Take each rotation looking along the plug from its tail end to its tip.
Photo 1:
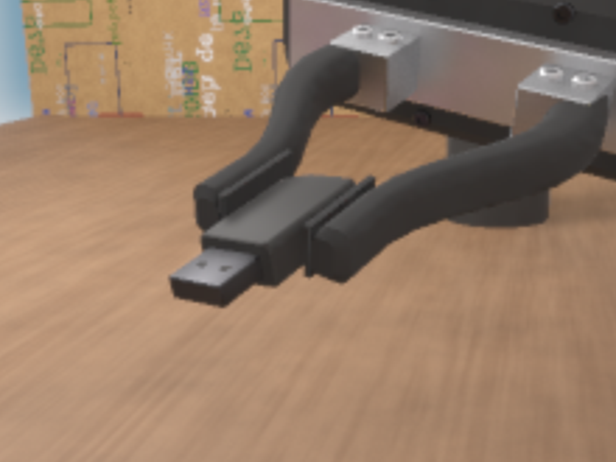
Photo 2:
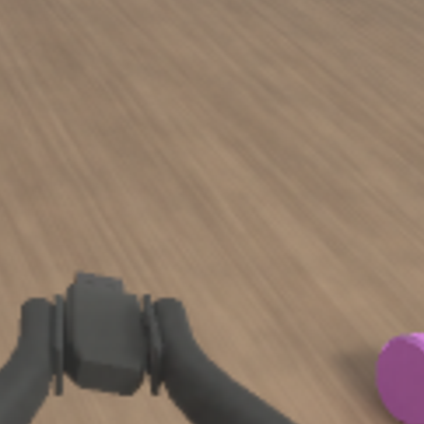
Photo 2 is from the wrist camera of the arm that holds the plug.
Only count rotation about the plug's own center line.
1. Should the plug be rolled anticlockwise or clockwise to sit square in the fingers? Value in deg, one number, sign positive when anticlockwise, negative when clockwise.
11

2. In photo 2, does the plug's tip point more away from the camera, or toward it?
away
